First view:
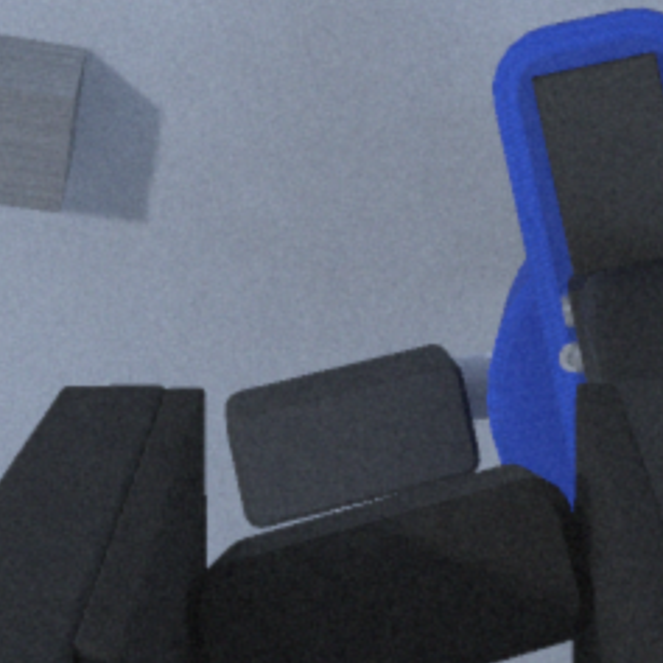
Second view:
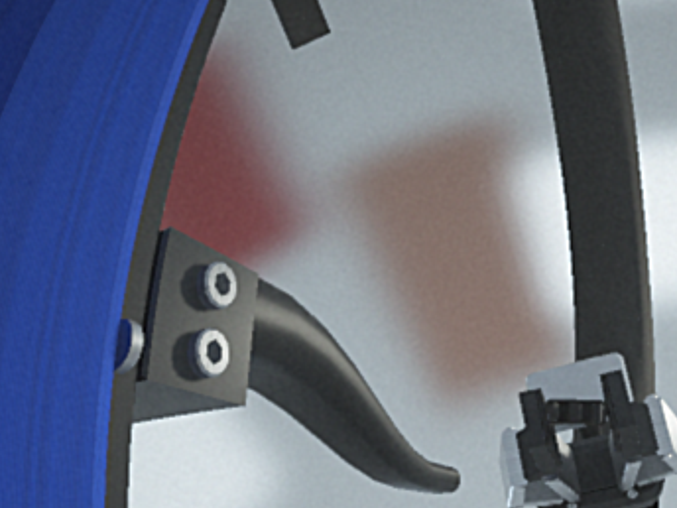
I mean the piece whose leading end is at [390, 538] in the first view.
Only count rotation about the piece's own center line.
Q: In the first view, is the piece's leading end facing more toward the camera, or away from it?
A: away
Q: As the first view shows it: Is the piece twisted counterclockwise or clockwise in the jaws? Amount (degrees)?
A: counterclockwise, 15°
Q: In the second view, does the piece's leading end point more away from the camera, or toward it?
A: toward
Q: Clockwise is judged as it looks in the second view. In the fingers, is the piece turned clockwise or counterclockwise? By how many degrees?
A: clockwise, 15°
